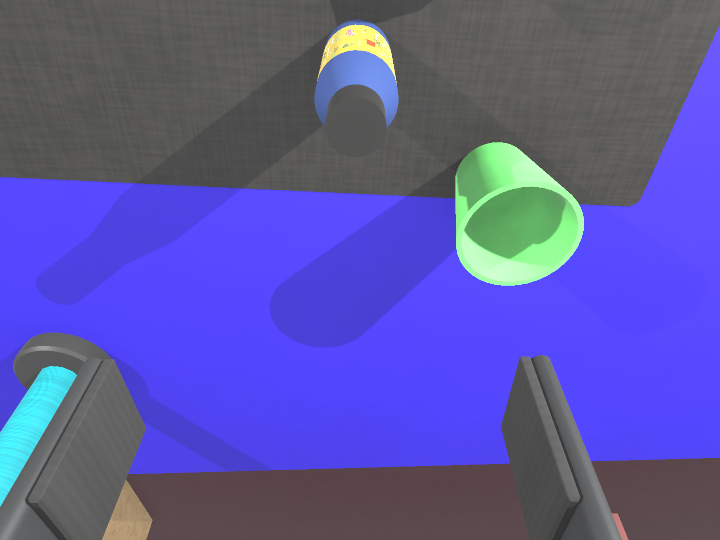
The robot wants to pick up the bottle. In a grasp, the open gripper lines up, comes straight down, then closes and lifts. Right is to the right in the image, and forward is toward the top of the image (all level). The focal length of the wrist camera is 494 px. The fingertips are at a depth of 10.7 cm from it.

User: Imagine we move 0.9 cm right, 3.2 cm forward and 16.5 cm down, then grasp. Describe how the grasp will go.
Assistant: The fingers miss it, and close on air.

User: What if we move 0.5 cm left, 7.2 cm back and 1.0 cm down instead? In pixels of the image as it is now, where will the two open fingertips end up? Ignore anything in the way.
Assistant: (192, 510) and (445, 510)
